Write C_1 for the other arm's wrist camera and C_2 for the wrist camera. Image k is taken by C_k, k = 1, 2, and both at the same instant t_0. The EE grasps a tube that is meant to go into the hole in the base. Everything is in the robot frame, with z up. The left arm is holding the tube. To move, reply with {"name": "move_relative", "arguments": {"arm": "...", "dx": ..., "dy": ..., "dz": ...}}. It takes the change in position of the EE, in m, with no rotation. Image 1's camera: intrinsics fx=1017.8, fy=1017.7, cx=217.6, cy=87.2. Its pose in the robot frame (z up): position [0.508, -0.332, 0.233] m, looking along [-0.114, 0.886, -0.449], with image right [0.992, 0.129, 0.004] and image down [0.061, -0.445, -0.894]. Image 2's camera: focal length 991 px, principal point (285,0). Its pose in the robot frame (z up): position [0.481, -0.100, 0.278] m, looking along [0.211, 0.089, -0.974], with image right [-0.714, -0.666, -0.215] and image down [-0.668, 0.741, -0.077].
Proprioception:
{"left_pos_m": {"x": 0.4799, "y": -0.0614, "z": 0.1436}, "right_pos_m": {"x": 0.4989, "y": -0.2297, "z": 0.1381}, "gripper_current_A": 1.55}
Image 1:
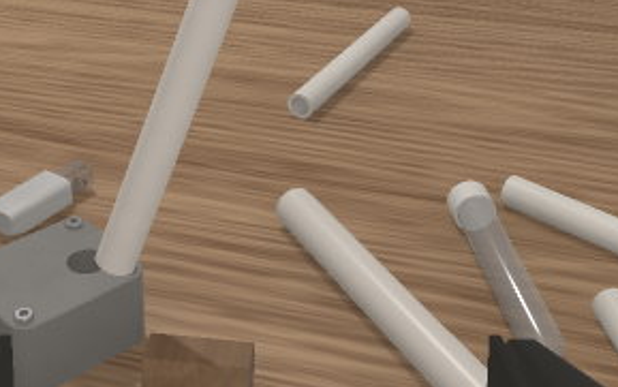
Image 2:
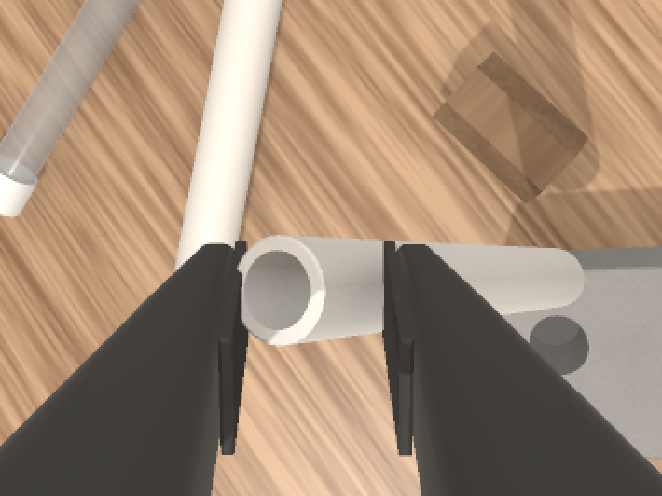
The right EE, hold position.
{"name": "move_relative", "arguments": {"arm": "right", "dx": 0.0000, "dy": 0.0000, "dz": 0.0000}}
